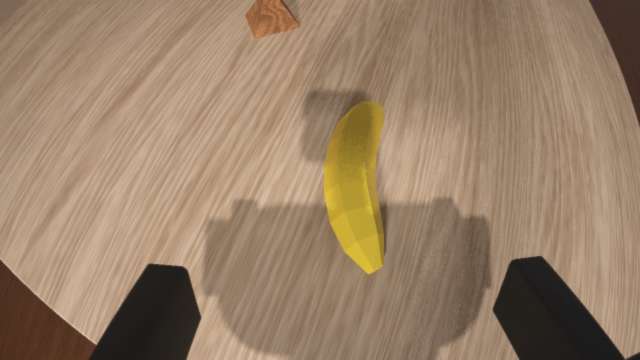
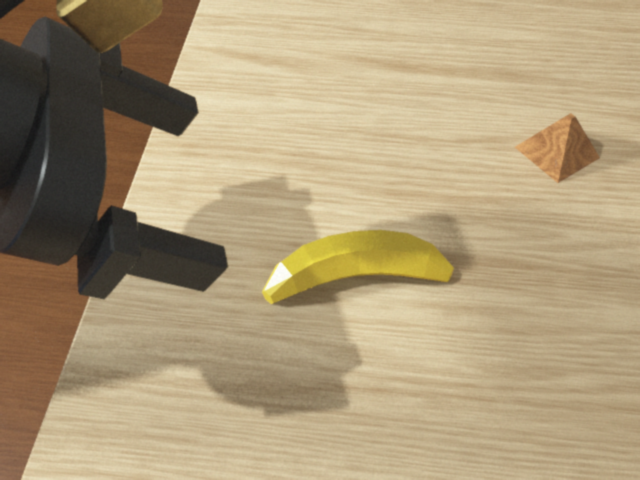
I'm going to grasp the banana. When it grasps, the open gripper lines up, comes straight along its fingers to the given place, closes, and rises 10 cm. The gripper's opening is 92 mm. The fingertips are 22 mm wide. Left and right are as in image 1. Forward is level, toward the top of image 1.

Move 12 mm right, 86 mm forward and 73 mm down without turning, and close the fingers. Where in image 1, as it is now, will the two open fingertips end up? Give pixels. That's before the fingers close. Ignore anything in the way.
(278, 164) and (431, 164)

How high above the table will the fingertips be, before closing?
13 mm

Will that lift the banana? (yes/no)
yes

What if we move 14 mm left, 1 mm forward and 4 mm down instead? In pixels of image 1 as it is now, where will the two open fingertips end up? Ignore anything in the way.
(162, 287) and (455, 287)

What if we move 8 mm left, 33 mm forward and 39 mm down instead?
(217, 229) and (427, 228)

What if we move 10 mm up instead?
(183, 286) and (514, 277)

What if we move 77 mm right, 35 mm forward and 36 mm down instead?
(413, 222) and (572, 214)

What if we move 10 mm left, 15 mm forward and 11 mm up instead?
(158, 232) and (478, 231)

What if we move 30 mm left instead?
(113, 281) and (407, 292)

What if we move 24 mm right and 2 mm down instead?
(276, 297) and (549, 277)

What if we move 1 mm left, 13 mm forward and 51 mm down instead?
(236, 279) and (438, 276)
